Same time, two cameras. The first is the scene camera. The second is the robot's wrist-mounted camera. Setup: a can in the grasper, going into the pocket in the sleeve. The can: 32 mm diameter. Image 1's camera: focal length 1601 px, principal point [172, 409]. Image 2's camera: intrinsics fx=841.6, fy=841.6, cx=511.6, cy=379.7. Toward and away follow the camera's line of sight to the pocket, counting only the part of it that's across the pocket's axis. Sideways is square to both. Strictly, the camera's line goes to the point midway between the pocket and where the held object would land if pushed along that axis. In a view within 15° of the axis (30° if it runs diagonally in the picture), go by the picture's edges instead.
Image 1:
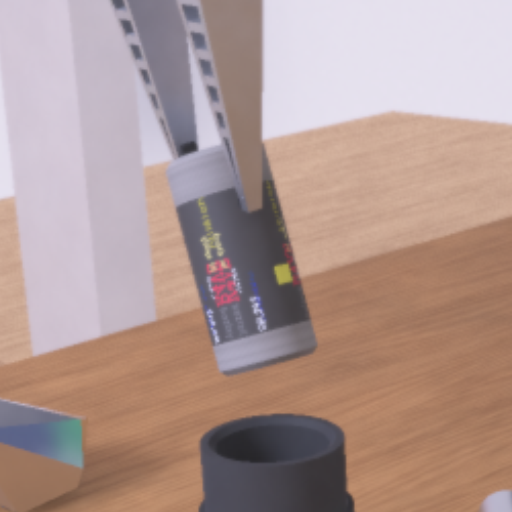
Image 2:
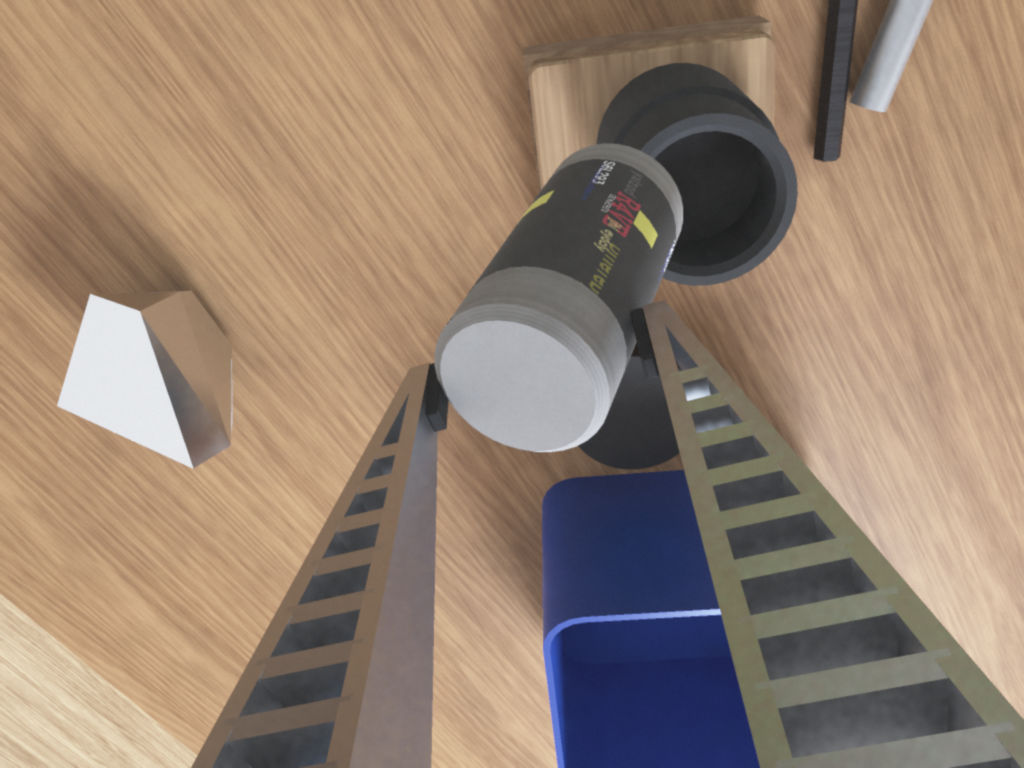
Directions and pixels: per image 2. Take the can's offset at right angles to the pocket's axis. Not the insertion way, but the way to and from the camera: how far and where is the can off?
14.4 mm too close to the camera

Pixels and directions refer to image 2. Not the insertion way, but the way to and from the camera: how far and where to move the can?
14.4 mm farther from the camera

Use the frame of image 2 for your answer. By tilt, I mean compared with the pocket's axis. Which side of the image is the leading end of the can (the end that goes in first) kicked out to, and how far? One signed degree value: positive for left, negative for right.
-20°

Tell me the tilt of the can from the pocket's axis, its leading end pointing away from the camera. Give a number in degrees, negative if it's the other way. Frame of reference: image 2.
0

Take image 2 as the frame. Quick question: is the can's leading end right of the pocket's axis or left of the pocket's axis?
Left

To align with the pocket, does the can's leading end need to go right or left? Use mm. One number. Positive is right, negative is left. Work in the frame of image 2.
20.0
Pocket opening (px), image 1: [271, 438]
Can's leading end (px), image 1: [270, 364]
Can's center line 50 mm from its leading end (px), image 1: [228, 210]
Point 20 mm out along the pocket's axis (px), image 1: [267, 376]
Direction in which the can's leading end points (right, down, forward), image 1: [0.26, 0.96, 0.03]
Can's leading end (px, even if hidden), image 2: [615, 206]
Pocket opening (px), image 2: [707, 204]
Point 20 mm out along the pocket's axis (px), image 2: [722, 232]
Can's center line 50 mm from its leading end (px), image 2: [549, 327]
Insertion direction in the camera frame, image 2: [0.03, -0.50, 0.87]
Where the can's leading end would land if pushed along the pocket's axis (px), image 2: [610, 186]
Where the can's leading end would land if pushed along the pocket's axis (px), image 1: [273, 411]
